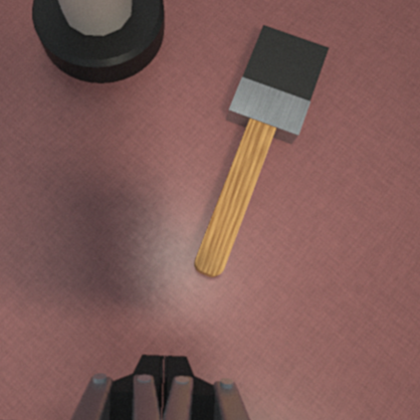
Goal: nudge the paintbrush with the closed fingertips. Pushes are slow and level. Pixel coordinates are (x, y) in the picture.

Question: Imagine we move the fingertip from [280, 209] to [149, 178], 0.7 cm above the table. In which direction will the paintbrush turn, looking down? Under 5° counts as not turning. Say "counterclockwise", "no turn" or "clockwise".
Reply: clockwise

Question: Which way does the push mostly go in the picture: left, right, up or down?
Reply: left
